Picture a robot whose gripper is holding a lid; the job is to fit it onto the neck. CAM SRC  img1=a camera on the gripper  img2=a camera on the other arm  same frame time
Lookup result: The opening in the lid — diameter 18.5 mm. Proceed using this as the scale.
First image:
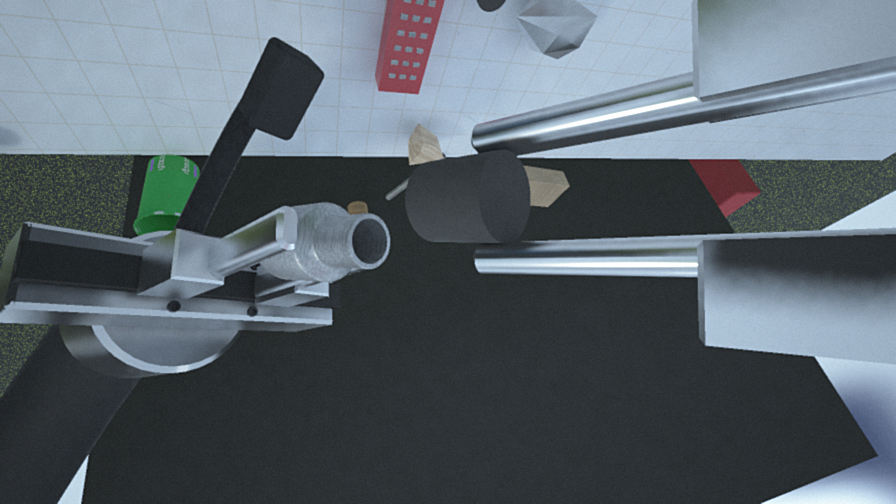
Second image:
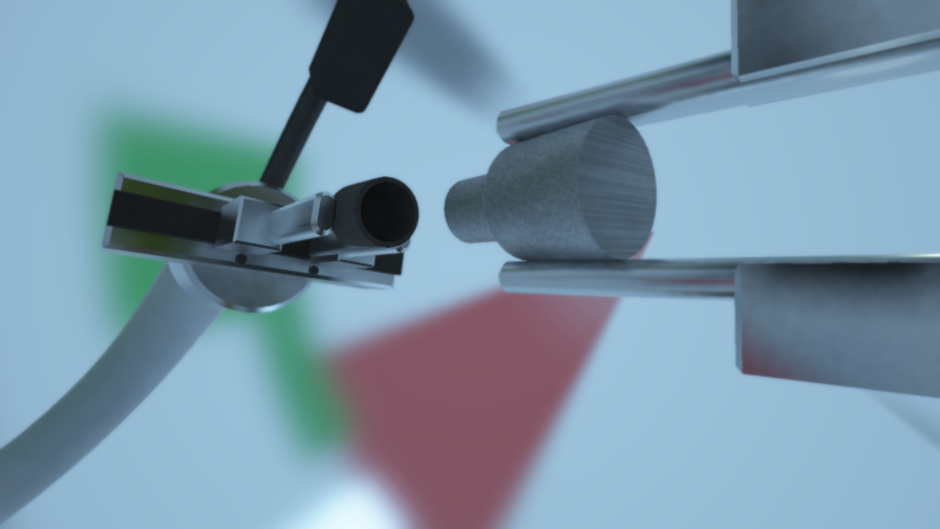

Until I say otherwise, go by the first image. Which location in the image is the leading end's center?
[434, 201]

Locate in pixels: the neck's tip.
[370, 241]

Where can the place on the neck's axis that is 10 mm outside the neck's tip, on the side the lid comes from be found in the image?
[392, 240]

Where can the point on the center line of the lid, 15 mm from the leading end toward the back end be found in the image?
[477, 198]

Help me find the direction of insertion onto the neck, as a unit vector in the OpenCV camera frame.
[-0.78, 0.00, 0.62]

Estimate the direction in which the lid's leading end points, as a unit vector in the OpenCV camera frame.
[-0.74, -0.03, 0.67]

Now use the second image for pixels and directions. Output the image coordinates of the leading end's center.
[388, 212]

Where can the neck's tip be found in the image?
[468, 211]

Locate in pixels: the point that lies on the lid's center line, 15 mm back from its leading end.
[368, 214]

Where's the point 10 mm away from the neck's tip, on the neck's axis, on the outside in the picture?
[447, 215]

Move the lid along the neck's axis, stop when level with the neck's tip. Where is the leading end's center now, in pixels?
[438, 202]

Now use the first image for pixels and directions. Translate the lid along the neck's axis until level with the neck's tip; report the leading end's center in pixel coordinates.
[370, 208]

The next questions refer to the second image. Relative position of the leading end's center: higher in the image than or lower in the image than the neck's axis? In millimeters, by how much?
4 mm higher

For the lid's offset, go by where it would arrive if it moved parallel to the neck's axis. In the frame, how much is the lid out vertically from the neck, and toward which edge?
4 mm, toward the top edge

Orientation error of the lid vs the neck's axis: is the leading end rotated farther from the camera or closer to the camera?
closer

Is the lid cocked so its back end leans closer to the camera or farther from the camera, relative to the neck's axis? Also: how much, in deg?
3° farther

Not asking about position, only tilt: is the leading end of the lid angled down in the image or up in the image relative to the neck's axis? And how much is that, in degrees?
2° down

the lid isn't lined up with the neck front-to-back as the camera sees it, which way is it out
forward, toward the camera

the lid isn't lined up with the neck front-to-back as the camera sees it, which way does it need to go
back, away from the camera
